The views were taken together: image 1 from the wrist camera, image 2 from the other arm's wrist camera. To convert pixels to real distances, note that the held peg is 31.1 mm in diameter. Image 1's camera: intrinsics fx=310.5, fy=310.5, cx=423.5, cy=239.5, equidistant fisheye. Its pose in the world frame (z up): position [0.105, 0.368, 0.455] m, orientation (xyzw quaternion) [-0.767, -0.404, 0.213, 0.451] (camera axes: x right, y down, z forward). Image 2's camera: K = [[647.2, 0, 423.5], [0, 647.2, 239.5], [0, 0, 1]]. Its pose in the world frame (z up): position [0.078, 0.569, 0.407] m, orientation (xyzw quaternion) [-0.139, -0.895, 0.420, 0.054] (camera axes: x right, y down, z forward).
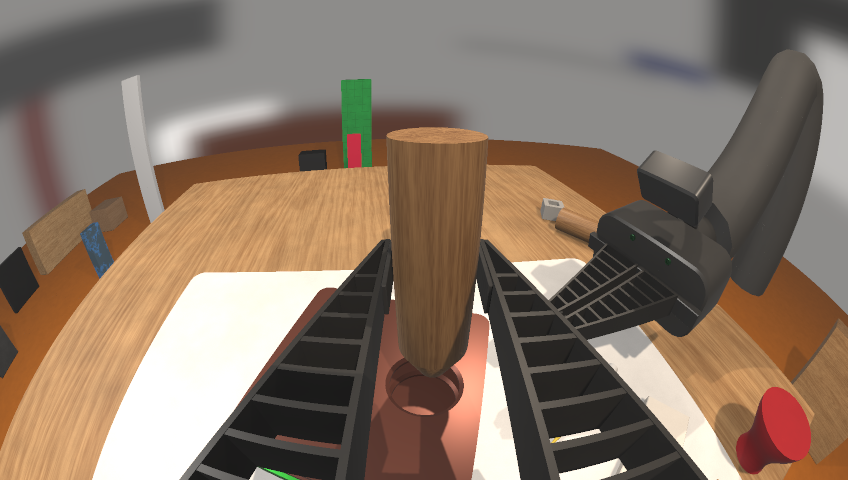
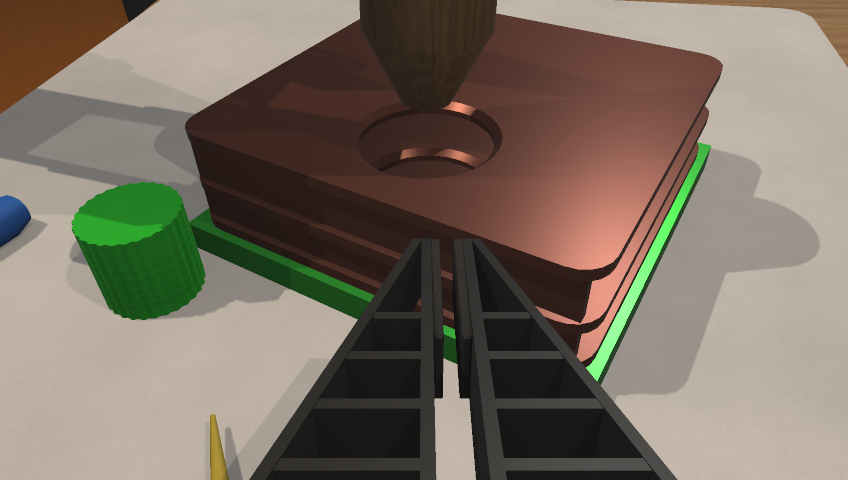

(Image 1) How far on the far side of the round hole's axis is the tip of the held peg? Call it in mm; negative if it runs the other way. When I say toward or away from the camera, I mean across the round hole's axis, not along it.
2
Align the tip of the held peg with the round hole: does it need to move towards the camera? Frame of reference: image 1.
Yes
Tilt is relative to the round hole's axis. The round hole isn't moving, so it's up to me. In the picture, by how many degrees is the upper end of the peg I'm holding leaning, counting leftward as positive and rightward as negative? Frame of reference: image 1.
2°
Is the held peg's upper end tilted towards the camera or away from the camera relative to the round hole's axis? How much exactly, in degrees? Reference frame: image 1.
1° away
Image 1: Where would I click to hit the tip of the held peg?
(432, 367)
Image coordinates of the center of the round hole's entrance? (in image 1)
(424, 383)
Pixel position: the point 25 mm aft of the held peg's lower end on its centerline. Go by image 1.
(433, 332)
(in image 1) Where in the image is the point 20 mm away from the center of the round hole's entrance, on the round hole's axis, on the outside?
(426, 360)
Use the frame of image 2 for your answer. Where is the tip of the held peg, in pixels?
(425, 98)
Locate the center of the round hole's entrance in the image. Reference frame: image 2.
(426, 135)
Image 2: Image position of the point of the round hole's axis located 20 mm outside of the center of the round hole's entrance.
(424, 64)
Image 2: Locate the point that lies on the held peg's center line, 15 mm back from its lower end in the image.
(427, 40)
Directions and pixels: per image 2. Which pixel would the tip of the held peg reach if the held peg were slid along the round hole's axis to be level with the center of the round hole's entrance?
(426, 142)
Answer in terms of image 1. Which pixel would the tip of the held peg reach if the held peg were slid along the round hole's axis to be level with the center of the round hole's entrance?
(431, 381)
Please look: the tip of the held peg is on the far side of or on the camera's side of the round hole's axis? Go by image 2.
Camera's side
